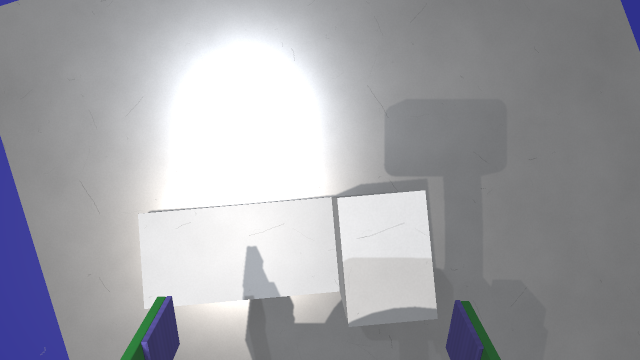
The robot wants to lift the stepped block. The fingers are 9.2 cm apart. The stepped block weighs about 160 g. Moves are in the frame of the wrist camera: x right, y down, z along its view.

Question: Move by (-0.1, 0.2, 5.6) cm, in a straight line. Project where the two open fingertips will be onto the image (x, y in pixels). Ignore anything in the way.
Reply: (219, 281) and (408, 284)

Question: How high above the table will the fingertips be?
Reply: 2.8 cm

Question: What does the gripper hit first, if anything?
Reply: The stepped block
